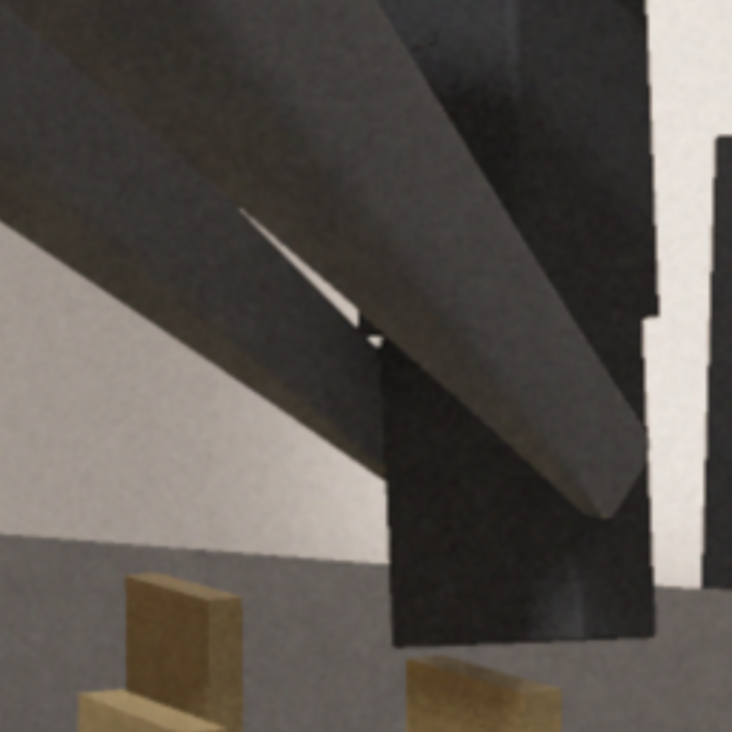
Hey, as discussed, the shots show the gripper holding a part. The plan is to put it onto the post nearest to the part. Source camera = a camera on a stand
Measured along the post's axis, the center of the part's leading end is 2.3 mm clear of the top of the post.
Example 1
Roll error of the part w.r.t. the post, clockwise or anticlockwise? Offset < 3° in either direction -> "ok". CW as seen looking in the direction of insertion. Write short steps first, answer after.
Across its leading end, its midline runs from (481, 645) to (560, 641)
Matched to the post, that would run from (475, 645) to (566, 641)
So it's rolled about 9° anticlockwise
Final answer: Anticlockwise
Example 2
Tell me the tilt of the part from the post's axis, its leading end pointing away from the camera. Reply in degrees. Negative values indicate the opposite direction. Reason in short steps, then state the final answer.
If it were straight, the part would be seen about 80° from end-on
It's seen about 90° from end-on
Its top leans 90 - 80 = 10° further from the camera, so its leading end points nearer to the camera
Final answer: -10
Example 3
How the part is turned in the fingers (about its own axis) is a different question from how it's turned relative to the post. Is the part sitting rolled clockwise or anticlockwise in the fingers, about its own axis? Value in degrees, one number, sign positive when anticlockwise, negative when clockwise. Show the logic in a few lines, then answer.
Across its leading end, its midline runs from (481, 645) to (560, 641)
Square in the fingers, that would run from (475, 645) to (566, 641)
So it's rolled about 9° anticlockwise
Final answer: 9
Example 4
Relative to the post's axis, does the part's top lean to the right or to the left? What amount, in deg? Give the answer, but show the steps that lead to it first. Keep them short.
Leading end at (521, 643)
30 mm back along its center line: (504, 252)
If it were straight, that would be at (528, 248)
The difference has a component of 23.2 px to the left
At about 13.22 px/mm, that's 23.2 / 13.22 = 1.8 mm
Its top leans asin(1.8 / 30) = 3° that way, so its leading end points to the right
Final answer: 3° left
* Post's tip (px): (482, 673)
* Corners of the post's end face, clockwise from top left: (406, 658), (442, 654), (561, 689), (524, 693)
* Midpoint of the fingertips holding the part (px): (529, 477)
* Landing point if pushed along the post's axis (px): (520, 673)
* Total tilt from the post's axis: 11°
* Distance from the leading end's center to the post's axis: 3.0 mm
